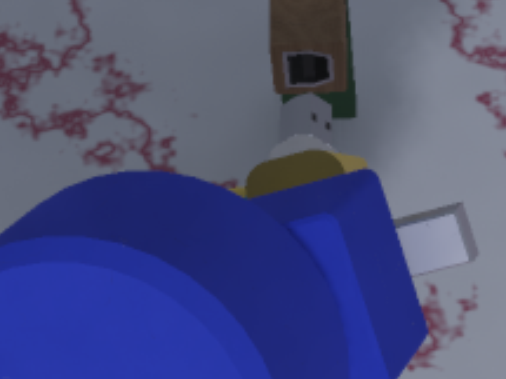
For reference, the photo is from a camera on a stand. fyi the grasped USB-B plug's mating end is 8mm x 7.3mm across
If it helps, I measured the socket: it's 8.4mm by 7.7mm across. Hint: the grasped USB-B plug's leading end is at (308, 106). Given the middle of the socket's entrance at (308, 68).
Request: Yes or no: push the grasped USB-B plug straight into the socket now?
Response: No. Tilt the grasped USB-B plug's back end 3° to the near side, pivoting on its tip. Roll it 42° clockwise, as seen from its back end. Move the grasped USB-B plug 1.3 mm to the near side. Then guide it straight in.
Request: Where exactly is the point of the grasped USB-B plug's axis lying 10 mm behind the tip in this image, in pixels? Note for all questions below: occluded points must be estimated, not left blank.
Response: (307, 147)
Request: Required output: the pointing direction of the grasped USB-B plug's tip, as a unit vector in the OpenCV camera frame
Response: [-0.02, -0.79, 0.61]
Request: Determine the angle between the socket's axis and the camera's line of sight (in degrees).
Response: 48°
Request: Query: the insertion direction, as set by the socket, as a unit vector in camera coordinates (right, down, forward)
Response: [-0.05, -0.76, 0.65]
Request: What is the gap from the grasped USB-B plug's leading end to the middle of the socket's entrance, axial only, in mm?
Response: 8.6 mm
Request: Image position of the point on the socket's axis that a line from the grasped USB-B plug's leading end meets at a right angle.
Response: (308, 101)
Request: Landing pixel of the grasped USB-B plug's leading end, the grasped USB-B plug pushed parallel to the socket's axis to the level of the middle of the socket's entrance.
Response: (308, 73)
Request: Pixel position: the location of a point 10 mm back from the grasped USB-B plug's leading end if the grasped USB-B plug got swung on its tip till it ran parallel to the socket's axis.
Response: (308, 146)
